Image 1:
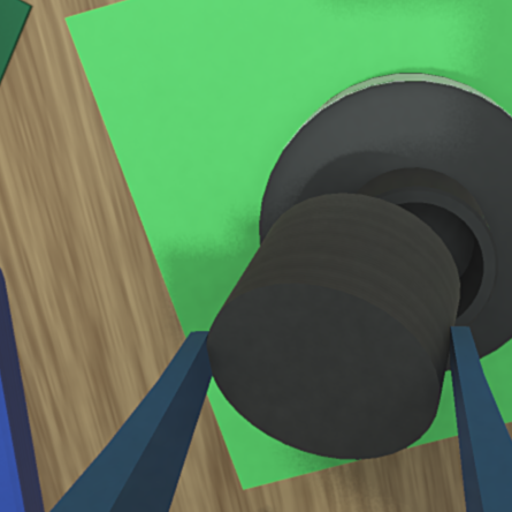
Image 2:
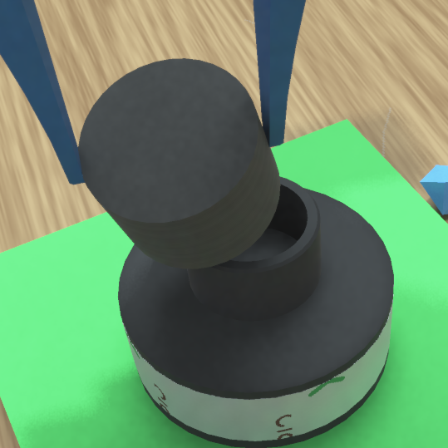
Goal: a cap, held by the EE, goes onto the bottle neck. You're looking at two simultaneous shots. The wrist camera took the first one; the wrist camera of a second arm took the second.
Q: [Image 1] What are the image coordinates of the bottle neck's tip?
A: [415, 268]
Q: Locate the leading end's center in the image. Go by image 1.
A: [359, 278]
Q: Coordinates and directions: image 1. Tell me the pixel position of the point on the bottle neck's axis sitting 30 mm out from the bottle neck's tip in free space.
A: [420, 332]
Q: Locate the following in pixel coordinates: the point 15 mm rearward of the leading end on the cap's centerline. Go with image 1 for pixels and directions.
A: [338, 332]
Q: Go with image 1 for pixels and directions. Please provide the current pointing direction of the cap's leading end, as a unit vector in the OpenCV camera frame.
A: [0.19, -0.50, 0.84]
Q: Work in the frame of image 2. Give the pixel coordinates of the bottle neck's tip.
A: [249, 218]
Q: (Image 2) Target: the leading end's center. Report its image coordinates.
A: [199, 192]
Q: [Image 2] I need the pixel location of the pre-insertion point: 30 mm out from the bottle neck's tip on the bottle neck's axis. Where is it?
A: [239, 122]
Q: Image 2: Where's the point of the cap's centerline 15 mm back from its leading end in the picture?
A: [181, 162]
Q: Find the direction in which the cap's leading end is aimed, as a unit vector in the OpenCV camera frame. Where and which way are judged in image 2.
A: [0.16, 0.33, 0.93]
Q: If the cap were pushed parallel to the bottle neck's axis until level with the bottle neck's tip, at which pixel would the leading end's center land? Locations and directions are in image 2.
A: [204, 222]
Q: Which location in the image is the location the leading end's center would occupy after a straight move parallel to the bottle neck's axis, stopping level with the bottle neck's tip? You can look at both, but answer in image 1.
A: [361, 261]
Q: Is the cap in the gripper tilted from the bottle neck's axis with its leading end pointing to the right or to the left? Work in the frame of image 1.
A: right
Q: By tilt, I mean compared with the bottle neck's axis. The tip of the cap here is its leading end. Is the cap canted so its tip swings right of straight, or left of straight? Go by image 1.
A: Right
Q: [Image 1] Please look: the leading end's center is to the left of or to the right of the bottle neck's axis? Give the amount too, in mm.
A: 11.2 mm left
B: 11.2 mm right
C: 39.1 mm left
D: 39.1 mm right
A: A
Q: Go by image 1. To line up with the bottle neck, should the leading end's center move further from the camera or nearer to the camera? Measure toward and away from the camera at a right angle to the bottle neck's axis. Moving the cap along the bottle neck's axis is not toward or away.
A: further
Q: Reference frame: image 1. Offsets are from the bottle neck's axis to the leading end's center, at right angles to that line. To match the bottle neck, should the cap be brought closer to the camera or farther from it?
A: Farther
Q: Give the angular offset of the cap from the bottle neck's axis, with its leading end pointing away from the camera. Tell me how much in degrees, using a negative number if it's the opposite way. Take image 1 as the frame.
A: -18
